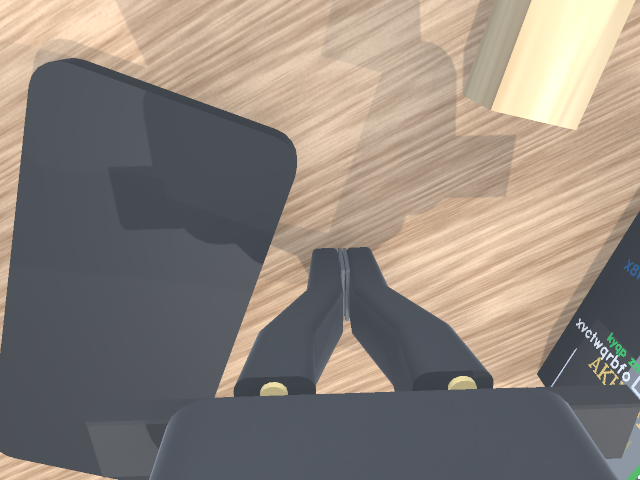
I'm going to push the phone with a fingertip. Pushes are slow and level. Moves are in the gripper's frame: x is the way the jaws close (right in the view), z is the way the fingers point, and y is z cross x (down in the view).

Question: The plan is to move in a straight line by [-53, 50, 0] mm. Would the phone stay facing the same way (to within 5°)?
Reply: No.

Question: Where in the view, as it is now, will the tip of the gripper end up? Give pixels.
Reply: [193, 398]

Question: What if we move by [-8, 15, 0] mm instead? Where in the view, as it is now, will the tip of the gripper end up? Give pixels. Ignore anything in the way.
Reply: [317, 313]

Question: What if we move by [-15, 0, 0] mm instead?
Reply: [292, 273]

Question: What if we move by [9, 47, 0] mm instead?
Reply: [366, 385]
